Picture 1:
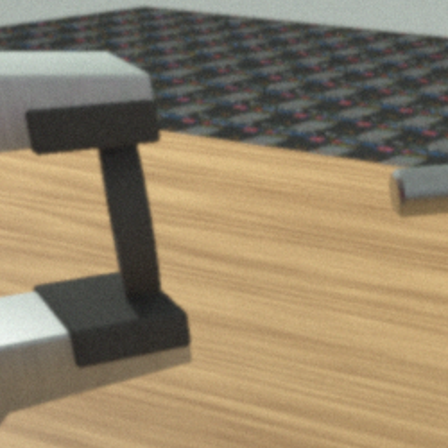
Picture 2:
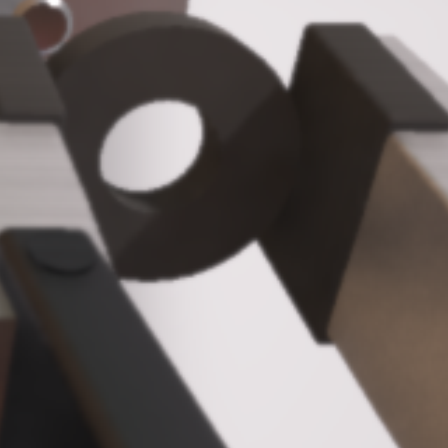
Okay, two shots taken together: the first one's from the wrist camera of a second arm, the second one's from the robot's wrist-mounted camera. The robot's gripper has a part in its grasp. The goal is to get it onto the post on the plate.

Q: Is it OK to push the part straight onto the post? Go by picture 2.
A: Yes. It's lined up and straight, so slide it straight on.

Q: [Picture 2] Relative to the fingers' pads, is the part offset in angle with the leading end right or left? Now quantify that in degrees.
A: 0°

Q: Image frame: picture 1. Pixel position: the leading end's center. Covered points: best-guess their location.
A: [146, 211]

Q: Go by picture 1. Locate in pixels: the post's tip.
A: [394, 194]

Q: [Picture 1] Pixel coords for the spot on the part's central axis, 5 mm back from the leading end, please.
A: [112, 214]

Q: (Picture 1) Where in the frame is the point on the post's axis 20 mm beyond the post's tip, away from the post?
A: [275, 204]

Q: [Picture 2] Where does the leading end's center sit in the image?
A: [143, 137]

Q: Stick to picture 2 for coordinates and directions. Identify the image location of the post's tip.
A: [42, 26]

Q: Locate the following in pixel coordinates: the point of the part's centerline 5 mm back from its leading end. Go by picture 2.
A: [159, 156]

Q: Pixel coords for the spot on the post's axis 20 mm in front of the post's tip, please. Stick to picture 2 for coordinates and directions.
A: [83, 76]

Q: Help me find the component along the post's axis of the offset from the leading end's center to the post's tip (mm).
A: 39.9 mm

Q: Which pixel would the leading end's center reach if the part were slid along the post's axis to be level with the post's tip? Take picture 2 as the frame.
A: [47, 24]

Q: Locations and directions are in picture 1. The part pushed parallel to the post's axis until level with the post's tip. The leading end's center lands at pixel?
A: [393, 189]
